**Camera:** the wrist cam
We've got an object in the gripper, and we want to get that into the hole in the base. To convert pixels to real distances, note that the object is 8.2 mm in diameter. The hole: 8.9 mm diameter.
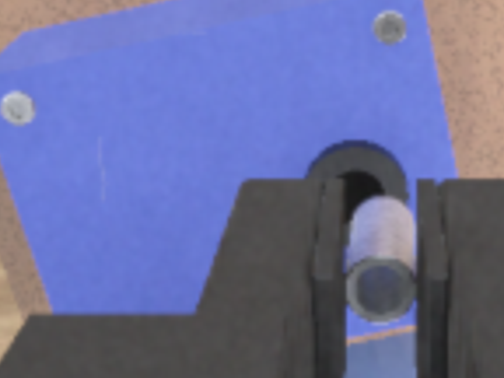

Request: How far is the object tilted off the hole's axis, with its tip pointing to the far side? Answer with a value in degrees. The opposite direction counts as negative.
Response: 5
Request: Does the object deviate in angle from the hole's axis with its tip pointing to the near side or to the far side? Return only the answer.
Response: far side
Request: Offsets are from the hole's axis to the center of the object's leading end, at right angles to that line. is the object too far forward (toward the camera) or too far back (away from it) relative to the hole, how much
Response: too far forward, 3.8 mm
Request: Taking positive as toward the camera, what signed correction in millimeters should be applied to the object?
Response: -3.8 mm
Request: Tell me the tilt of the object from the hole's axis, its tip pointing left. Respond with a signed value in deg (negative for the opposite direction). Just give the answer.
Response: -3
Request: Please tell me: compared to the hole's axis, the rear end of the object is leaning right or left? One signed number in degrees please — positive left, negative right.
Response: 3
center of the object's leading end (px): (383, 227)
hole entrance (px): (355, 198)
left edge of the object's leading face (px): (352, 229)
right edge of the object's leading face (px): (414, 224)
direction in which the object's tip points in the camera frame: [0.01, -0.28, 0.96]
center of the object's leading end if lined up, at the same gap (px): (359, 256)
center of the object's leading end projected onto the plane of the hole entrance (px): (377, 172)
